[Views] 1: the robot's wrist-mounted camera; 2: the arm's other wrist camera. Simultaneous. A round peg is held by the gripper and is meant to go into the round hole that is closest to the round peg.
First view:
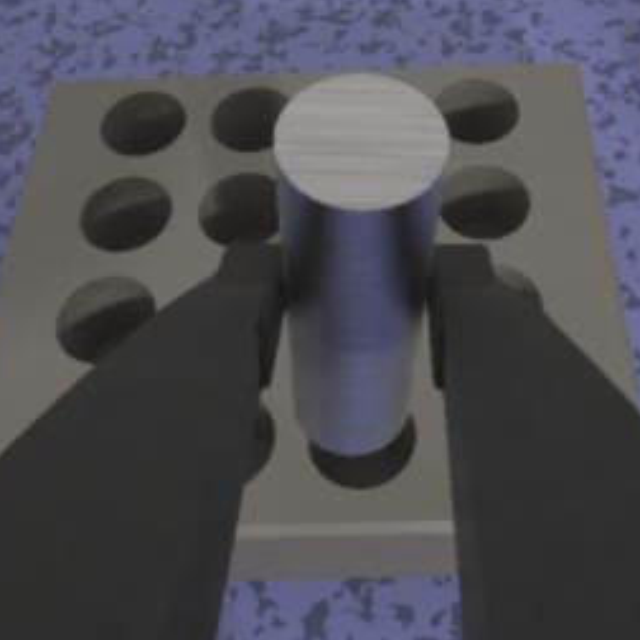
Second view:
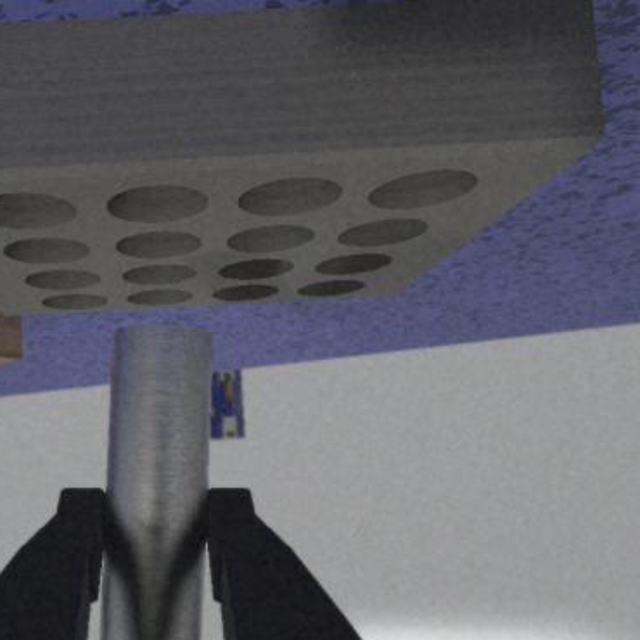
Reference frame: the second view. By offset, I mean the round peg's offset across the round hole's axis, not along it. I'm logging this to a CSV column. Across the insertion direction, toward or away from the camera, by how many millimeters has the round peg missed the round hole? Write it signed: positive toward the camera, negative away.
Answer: 4.7

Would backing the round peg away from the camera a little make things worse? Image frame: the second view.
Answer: No

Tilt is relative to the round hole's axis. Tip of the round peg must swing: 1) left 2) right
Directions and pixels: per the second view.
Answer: 1

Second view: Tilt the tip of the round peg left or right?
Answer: Left
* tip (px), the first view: (351, 398)
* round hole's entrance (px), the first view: (361, 435)
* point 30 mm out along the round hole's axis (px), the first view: (348, 353)
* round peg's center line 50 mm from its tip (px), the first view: (359, 203)
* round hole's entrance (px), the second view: (157, 205)
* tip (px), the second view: (162, 335)
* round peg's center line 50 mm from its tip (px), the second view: (151, 626)
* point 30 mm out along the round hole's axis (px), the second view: (165, 367)
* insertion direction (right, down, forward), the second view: [-0.05, -1.00, 0.07]
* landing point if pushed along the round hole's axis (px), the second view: (155, 195)
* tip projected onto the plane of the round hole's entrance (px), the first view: (362, 461)

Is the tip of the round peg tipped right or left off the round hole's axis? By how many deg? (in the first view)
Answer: left, 5°

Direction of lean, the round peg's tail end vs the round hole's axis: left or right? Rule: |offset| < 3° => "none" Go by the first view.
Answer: right
